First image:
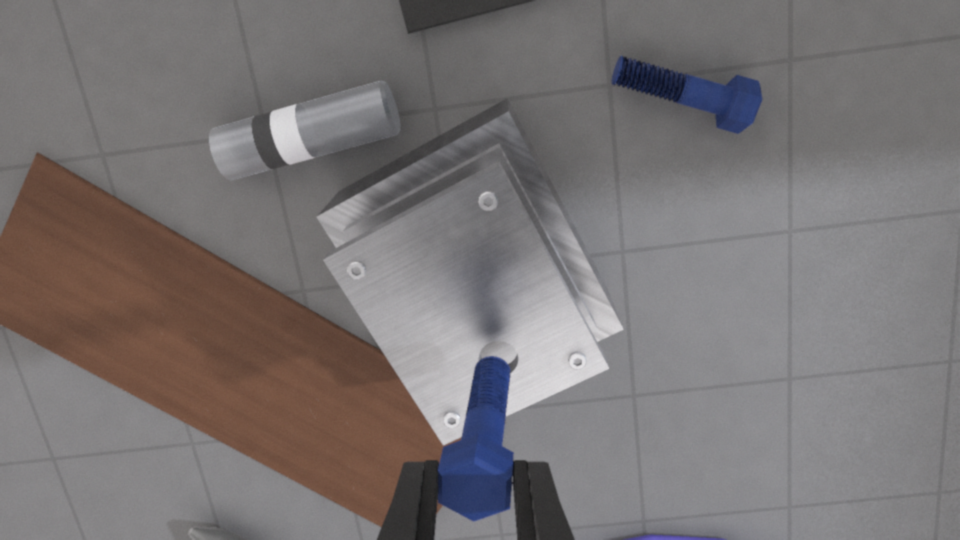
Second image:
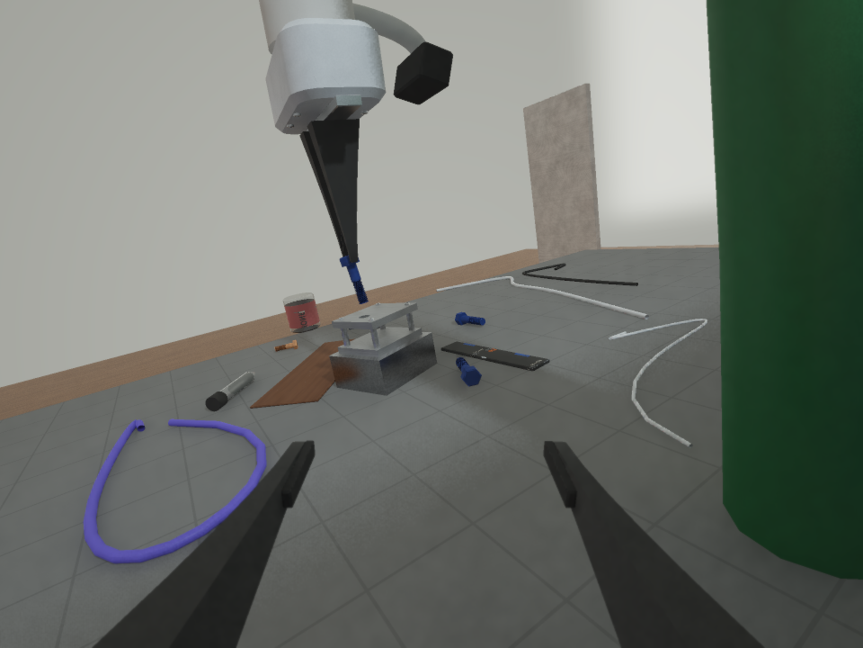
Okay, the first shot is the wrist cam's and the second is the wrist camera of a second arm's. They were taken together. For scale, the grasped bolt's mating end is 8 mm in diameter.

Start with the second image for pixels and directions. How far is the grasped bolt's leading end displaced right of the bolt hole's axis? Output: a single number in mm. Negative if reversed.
2
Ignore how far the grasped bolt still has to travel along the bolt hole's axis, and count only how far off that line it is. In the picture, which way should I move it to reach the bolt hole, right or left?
left
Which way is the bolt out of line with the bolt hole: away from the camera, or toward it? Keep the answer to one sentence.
It is out of line away from the camera.
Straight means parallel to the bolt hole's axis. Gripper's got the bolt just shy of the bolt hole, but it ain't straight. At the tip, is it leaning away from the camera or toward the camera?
Toward
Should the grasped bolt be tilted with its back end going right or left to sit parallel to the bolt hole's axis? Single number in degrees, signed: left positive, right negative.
-7
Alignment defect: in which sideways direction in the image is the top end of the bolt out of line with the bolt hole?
Left
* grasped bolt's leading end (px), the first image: [492, 370]
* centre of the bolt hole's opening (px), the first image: [498, 359]
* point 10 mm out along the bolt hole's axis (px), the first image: [498, 379]
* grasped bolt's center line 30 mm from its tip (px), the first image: [478, 463]
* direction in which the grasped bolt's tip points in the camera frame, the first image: [0.10, -0.43, 0.90]
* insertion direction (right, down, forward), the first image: [0.03, -0.34, 0.94]
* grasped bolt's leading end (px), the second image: [364, 302]
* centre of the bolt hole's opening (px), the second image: [364, 316]
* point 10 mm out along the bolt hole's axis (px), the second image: [361, 304]
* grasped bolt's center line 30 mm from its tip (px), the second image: [351, 265]
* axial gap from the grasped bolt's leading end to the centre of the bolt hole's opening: 10 mm
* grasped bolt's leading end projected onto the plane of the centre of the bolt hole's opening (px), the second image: [366, 315]
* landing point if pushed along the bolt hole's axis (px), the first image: [493, 349]
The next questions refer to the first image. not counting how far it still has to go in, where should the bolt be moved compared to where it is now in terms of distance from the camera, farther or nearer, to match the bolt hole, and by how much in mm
farther, 2 mm
